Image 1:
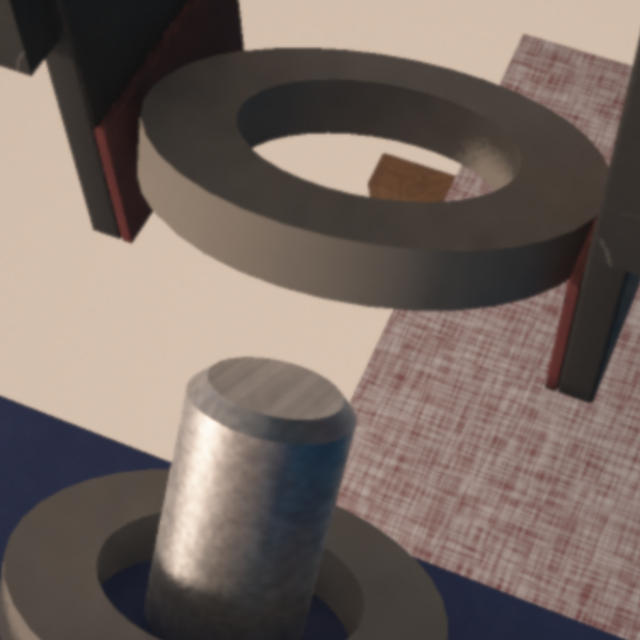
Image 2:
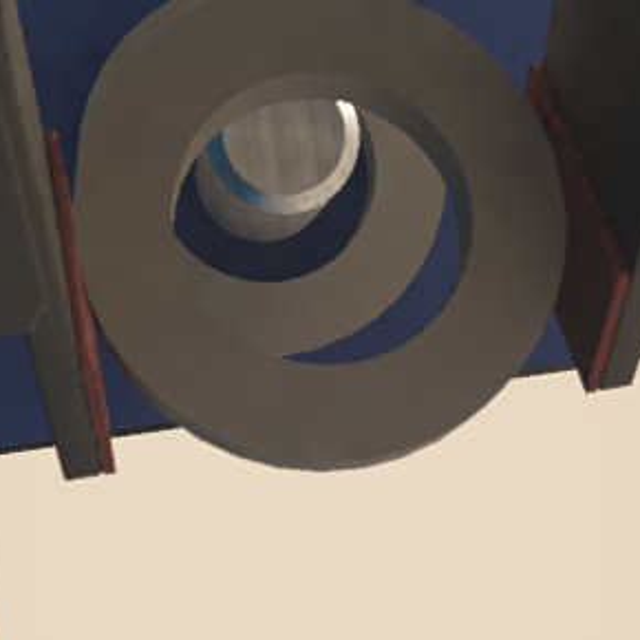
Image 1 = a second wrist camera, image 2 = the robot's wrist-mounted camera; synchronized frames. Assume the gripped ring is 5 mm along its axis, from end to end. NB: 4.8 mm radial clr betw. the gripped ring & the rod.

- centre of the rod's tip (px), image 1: (276, 386)
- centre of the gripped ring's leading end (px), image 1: (370, 192)
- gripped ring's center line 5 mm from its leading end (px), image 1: (379, 138)
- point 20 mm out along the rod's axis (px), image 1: (328, 154)
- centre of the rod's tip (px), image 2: (284, 132)
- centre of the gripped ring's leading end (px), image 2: (316, 238)
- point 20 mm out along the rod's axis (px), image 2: (311, 81)
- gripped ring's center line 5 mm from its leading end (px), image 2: (323, 217)
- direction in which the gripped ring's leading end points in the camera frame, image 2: [-0.11, 0.11, 0.99]
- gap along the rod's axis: 15.0 mm
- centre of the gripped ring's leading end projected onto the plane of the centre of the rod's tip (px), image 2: (296, 258)
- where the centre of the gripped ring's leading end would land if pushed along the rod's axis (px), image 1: (332, 350)

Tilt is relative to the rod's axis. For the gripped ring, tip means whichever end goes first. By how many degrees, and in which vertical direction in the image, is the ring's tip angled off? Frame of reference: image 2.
11° down

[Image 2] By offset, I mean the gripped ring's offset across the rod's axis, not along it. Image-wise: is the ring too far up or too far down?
Too far down

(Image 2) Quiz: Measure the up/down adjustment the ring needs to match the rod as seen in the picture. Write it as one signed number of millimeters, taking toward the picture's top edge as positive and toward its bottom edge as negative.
+11.5 mm

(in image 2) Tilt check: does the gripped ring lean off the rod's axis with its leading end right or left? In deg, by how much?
right, 1 degree

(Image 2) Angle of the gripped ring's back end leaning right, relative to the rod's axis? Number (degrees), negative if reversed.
-1

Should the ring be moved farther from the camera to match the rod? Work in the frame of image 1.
No

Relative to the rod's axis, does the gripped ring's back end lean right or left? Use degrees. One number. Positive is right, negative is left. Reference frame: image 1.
-4

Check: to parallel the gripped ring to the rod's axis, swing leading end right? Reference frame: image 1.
no
